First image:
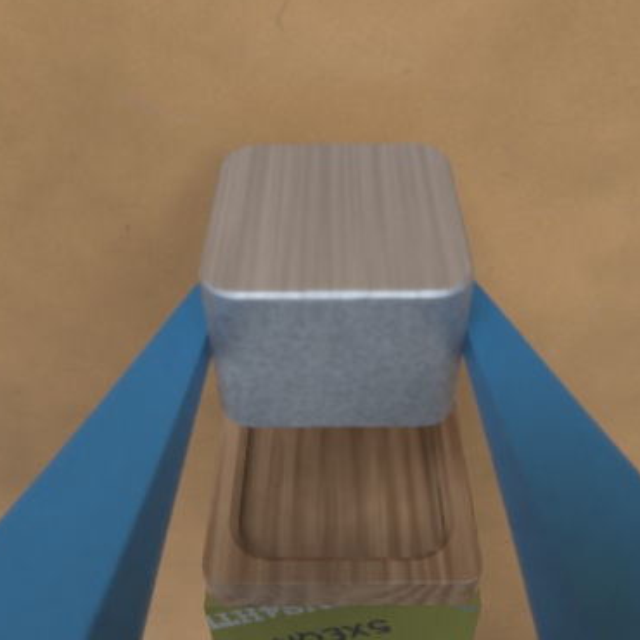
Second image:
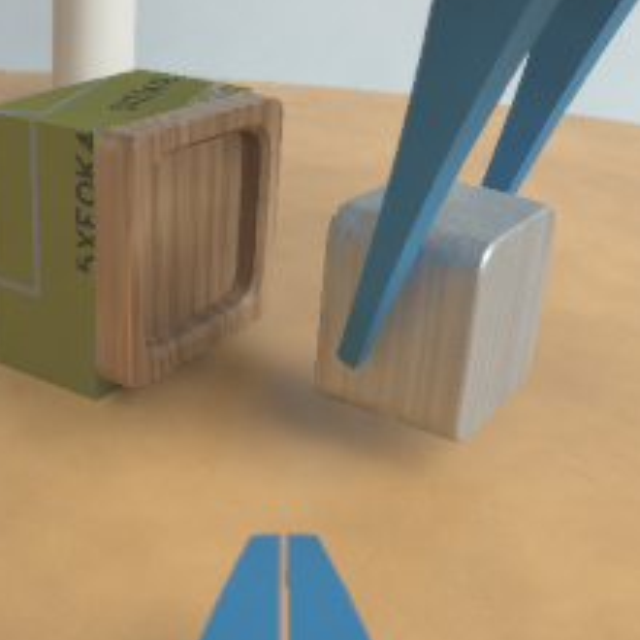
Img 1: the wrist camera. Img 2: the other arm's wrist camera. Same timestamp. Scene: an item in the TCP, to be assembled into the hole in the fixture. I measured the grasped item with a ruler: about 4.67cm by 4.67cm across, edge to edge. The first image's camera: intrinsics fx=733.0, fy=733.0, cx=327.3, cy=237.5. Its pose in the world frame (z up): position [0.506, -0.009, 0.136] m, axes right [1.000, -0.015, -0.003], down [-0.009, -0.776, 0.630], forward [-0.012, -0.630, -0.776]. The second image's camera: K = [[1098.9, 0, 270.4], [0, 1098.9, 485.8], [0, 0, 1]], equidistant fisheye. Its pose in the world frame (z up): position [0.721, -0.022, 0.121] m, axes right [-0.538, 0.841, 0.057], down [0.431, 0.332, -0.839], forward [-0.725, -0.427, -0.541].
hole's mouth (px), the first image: (340, 459)
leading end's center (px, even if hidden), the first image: (336, 339)
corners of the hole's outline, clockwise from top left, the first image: (251, 383), (427, 382), (450, 552), (233, 553)
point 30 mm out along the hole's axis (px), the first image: (340, 382)
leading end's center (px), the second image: (369, 279)
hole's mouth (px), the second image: (210, 237)
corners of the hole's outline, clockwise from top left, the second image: (150, 164), (269, 125), (259, 298), (148, 359)
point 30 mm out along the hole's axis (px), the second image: (313, 266)
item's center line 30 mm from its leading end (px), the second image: (487, 314)
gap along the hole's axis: 44.9 mm
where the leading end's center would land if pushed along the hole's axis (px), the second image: (211, 235)
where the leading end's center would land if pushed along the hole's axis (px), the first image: (338, 460)
